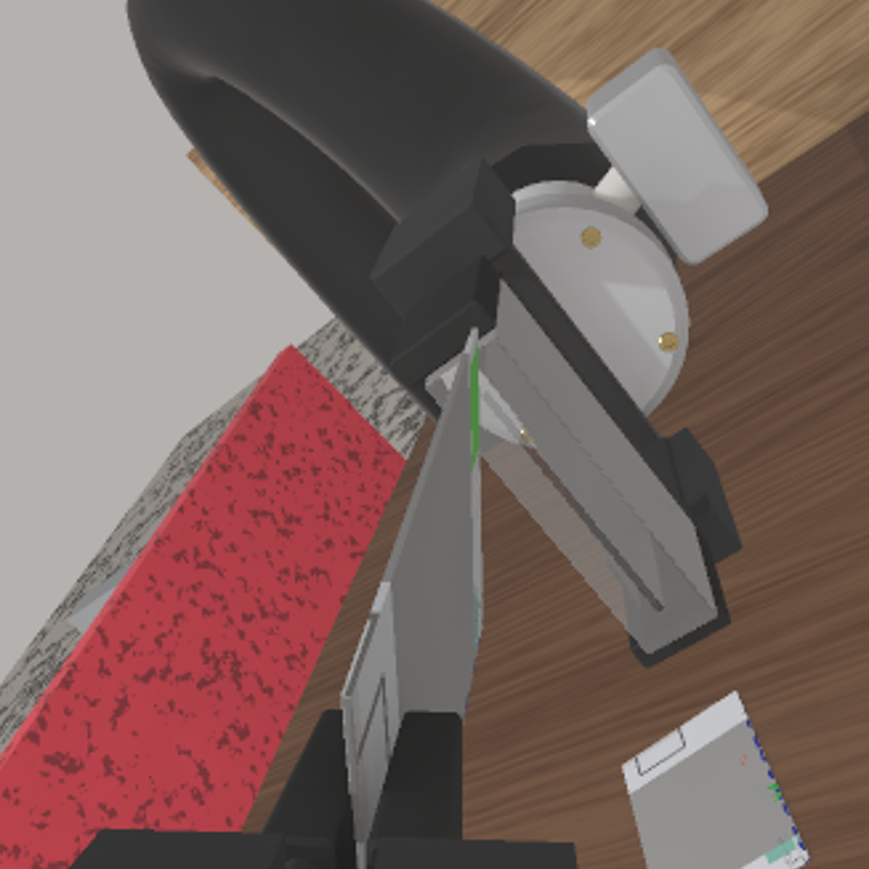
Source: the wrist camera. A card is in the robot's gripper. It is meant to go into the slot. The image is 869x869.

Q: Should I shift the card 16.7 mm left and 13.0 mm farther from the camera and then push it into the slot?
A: No. That move goes the wrong way. Swing the card's tail end 4 degrees right, pivoting on its leading end. Turn it 37 degrees counterclockwise, as seen from its tail end. Move the card 16.7 mm right and 13.0 mm farther from the camera. Then push it straight in.
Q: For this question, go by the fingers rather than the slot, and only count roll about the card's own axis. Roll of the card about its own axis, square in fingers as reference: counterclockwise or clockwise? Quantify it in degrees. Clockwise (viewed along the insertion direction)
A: 0 degrees
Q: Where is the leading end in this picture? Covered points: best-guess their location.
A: (477, 485)
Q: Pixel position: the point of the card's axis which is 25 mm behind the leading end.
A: (457, 569)
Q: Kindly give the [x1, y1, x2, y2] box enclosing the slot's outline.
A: [484, 395, 662, 609]
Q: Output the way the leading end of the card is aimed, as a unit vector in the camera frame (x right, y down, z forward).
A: [0.18, -0.46, 0.87]
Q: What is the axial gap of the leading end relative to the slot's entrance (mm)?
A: 17.6
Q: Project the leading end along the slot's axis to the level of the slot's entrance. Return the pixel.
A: (482, 440)
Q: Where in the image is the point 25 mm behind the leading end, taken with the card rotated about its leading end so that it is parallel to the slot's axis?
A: (469, 566)
